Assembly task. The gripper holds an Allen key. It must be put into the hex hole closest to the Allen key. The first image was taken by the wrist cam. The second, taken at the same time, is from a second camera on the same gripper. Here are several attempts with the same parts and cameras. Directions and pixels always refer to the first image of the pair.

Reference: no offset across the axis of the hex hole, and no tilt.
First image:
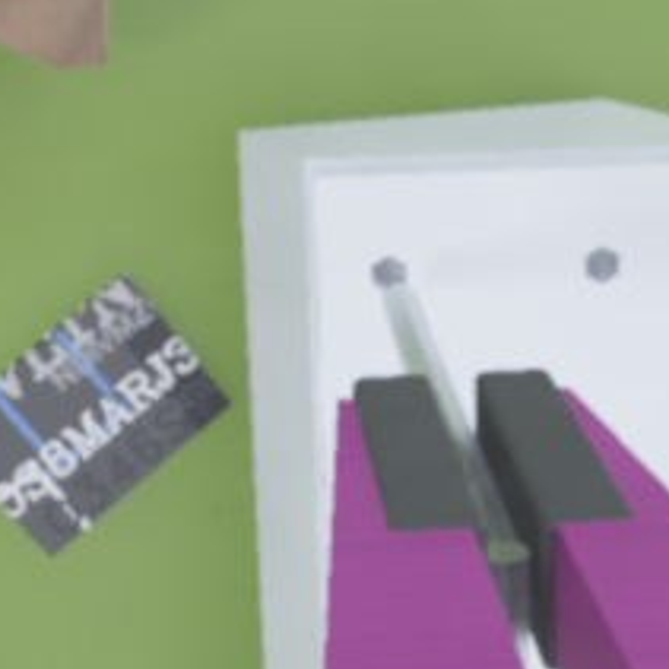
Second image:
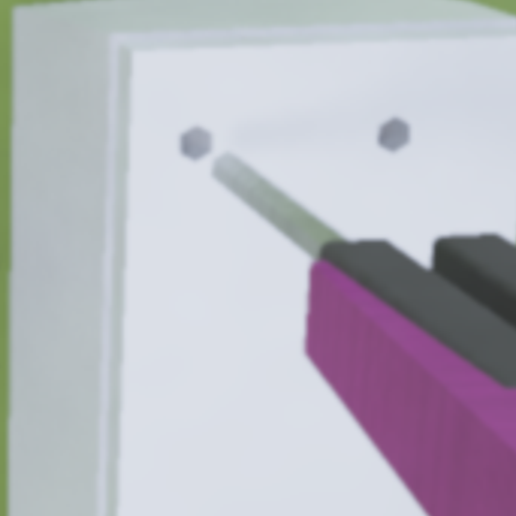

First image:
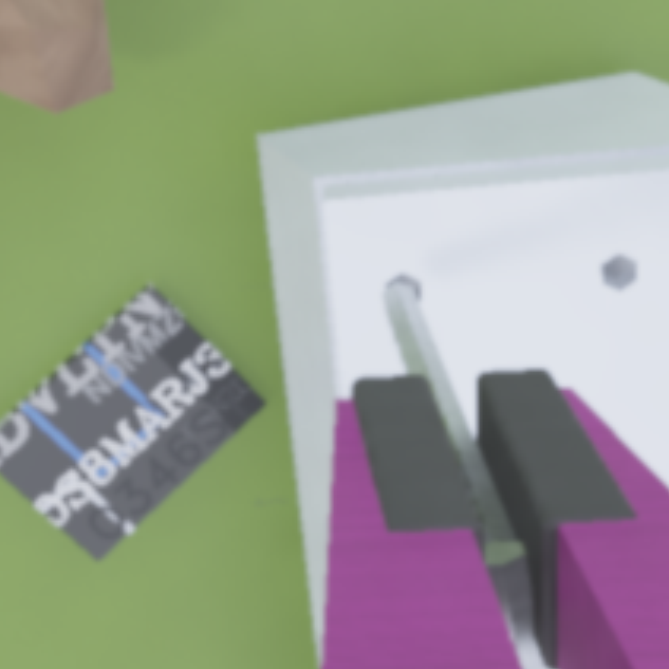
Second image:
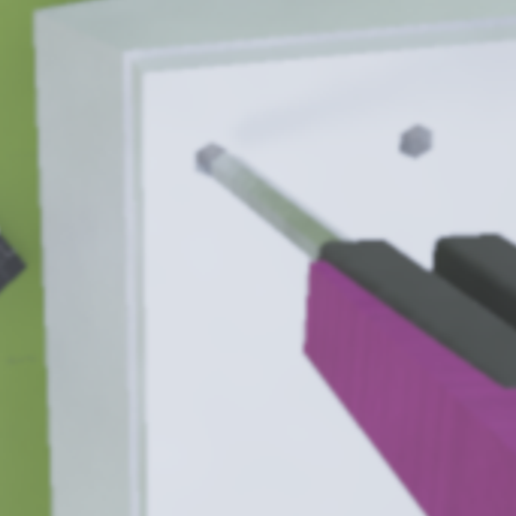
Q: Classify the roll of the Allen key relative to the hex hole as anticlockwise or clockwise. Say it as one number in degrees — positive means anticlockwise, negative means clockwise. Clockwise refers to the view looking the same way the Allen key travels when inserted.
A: 5
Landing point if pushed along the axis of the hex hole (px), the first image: x=395, y=271

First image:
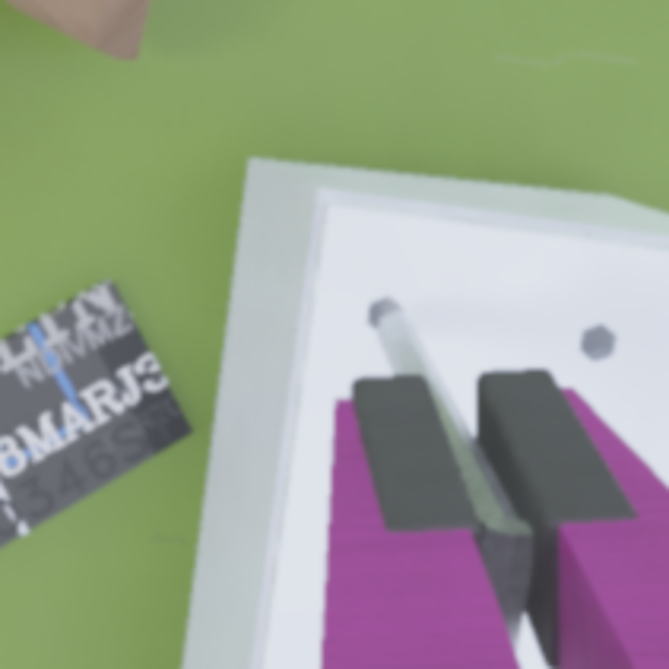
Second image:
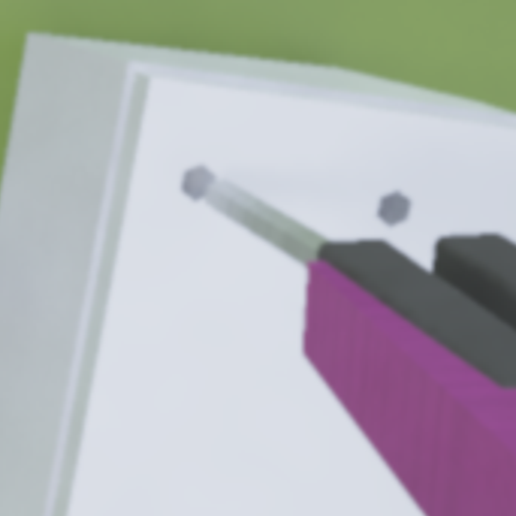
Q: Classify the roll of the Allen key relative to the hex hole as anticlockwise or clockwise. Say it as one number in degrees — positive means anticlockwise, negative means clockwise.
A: 0
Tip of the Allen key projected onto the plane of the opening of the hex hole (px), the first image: x=387, y=315

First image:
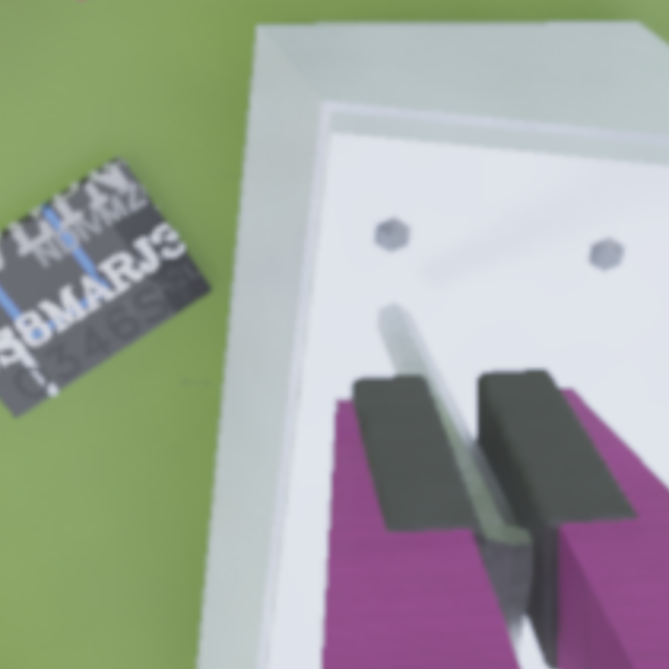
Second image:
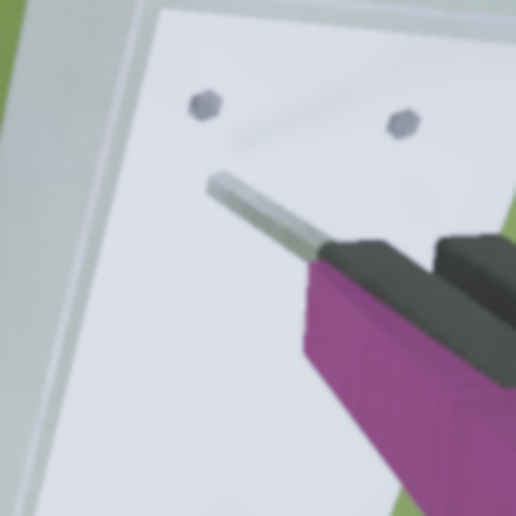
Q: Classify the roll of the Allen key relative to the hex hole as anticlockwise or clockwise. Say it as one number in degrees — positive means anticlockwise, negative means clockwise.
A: -1
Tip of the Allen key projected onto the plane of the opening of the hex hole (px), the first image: x=387, y=272

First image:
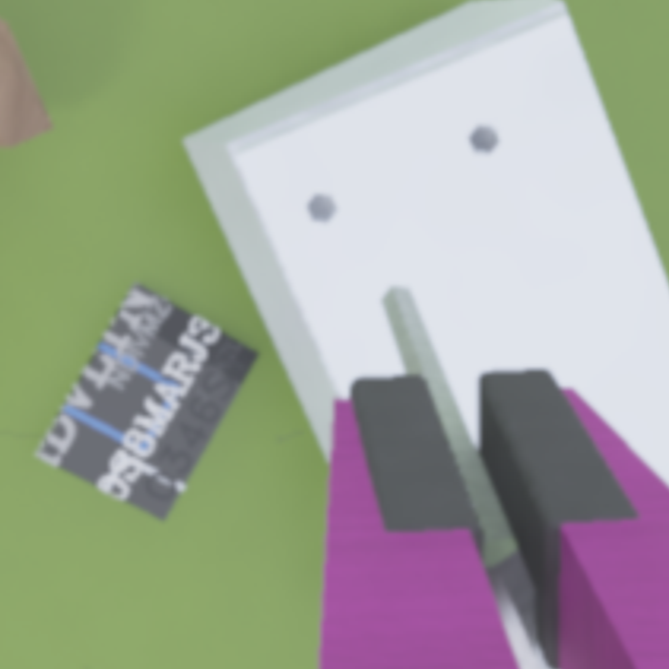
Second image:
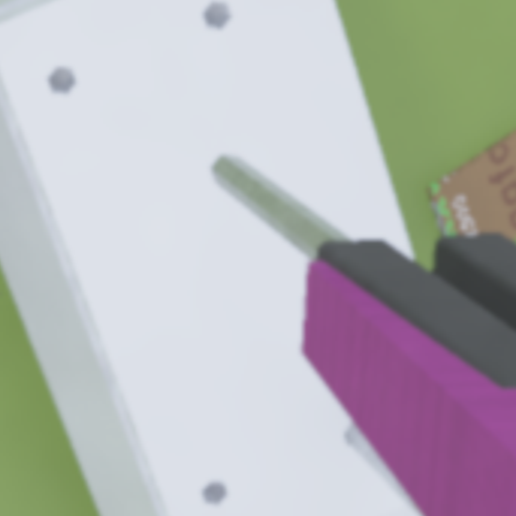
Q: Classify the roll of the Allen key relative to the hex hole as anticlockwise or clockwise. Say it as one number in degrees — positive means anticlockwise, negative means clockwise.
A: 0
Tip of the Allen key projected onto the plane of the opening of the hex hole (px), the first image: x=359, y=196
